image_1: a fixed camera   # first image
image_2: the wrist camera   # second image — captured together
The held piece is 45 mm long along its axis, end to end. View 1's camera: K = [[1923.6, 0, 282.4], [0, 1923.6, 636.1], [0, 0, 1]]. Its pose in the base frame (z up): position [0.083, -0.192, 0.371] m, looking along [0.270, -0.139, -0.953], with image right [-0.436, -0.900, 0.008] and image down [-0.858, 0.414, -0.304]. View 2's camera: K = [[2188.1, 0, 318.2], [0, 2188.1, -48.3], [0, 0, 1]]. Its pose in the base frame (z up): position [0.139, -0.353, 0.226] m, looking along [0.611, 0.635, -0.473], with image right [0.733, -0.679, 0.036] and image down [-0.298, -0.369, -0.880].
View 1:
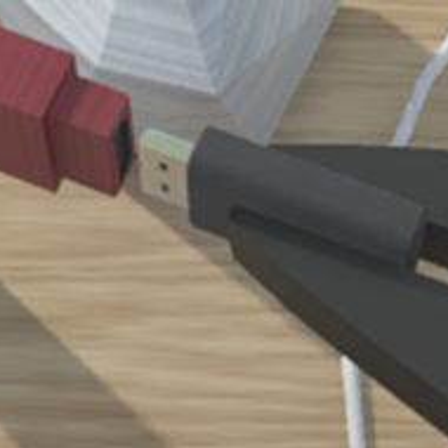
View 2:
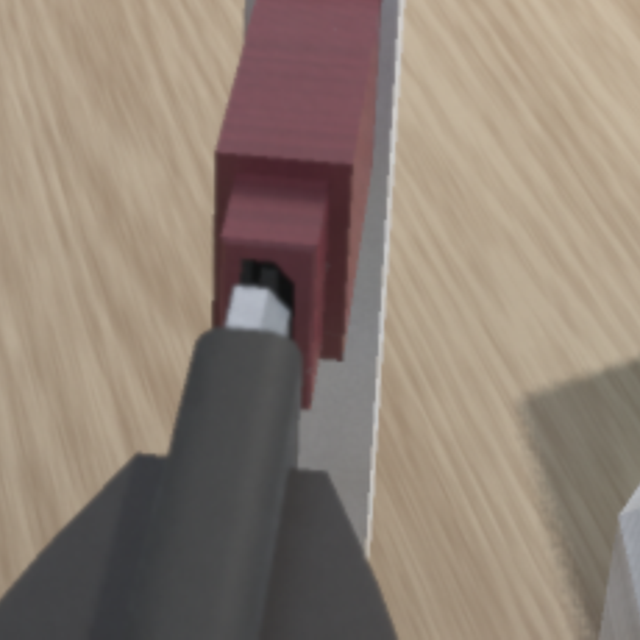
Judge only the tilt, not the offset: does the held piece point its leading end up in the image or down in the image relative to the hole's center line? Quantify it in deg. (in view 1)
0°

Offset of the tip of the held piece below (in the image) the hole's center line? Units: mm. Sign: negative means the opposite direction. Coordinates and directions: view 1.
0.0

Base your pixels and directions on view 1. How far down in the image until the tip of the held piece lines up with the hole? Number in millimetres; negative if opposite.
0.0
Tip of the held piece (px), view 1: [144, 156]
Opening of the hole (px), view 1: [123, 148]
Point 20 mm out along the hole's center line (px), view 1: [241, 192]
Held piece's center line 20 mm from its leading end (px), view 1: [263, 201]
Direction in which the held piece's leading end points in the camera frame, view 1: [-0.92, -0.37, 0.11]
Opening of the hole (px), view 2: [266, 328]
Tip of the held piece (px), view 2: [260, 354]
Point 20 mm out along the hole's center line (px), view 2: [233, 488]
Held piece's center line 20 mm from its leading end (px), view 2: [227, 520]
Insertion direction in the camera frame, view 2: [0.10, -0.47, 0.88]
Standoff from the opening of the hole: 3.6 mm
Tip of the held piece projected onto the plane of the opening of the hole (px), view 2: [266, 328]
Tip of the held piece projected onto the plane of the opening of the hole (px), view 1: [123, 148]
